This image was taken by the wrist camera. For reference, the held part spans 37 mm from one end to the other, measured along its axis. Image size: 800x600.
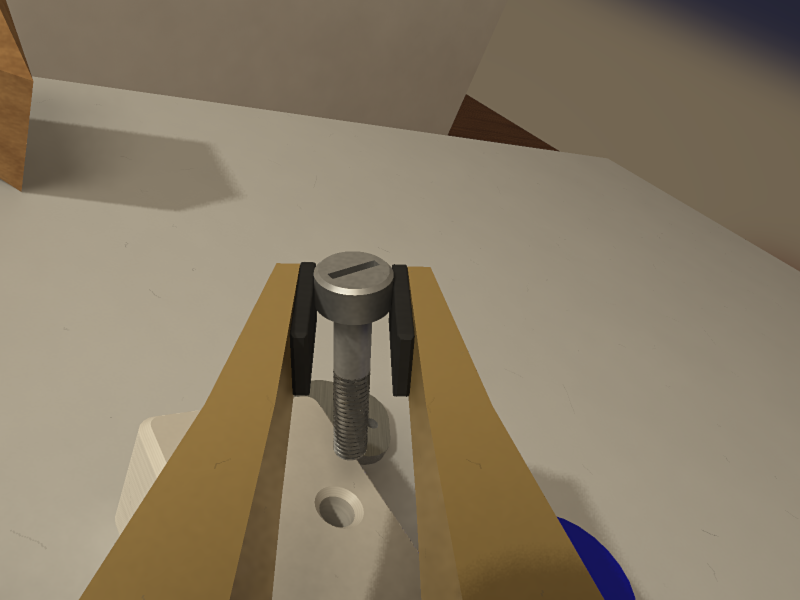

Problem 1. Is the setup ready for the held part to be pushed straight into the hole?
Not yet. Swing the held part's rear end 16.8 degrees to the right and 10.1 degrees away from the viewer, pivoting on its tip. Shift the held part 3.0 mm to the right and 0.9 mm away from the viewer. Then push it straight in.

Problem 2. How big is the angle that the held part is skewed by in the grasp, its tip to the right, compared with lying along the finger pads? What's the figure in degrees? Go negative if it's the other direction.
0.0
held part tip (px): (350, 448)
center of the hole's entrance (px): (339, 506)
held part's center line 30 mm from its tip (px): (353, 308)
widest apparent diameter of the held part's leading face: 33 px
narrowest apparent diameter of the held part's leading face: 25 px
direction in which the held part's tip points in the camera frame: [-0.06, 0.82, 0.56]
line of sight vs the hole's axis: 44.6 degrees
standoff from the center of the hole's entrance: 14.3 mm
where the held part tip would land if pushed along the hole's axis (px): (323, 502)
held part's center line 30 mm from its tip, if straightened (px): (417, 311)
